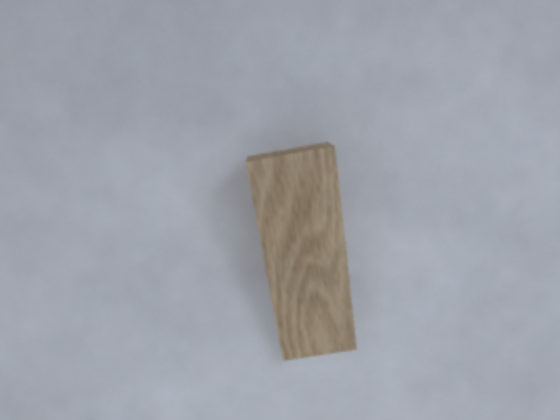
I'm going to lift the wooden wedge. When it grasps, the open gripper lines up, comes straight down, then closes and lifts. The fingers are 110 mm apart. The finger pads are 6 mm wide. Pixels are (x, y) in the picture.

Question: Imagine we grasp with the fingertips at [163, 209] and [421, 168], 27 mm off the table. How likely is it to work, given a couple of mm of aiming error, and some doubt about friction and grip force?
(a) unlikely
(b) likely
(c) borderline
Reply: a
